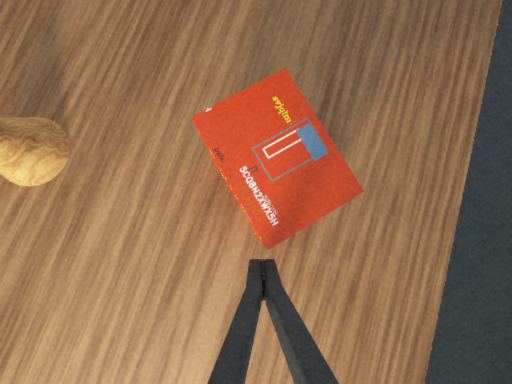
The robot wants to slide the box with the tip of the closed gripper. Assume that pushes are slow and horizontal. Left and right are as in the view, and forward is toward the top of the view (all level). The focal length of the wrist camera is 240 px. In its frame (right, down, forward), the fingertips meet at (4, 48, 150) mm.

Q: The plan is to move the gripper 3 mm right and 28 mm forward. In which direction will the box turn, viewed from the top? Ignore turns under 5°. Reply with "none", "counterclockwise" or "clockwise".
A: none

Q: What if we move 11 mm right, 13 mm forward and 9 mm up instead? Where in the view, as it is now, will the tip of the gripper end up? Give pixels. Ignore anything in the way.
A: (281, 249)

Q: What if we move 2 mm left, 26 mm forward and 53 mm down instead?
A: (254, 226)
